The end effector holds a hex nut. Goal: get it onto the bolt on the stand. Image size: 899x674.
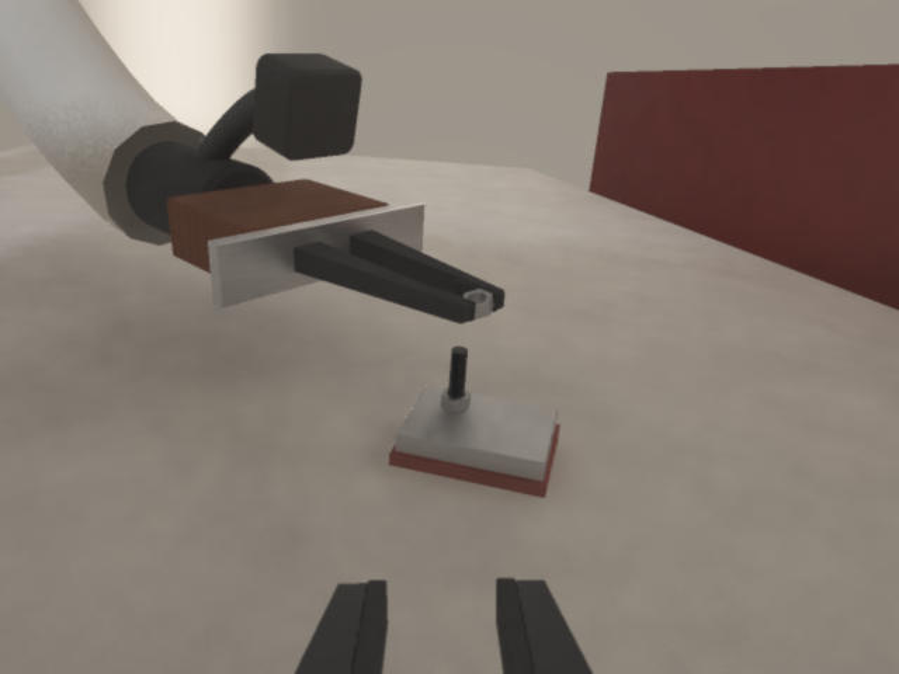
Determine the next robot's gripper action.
Tilt the hex nut's rear end 11.0° right and 14.6° away from the camera, pivoting on its leading end. Shift the hex nut 5.2 mm left and 2.1 mm toward the camera. Then slide it straight on.
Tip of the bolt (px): (459, 349)
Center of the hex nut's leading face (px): (478, 310)
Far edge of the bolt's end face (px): (460, 345)
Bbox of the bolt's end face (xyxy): [451, 345, 468, 353]
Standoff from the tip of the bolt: 14.3 mm
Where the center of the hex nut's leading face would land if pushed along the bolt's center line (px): (474, 348)
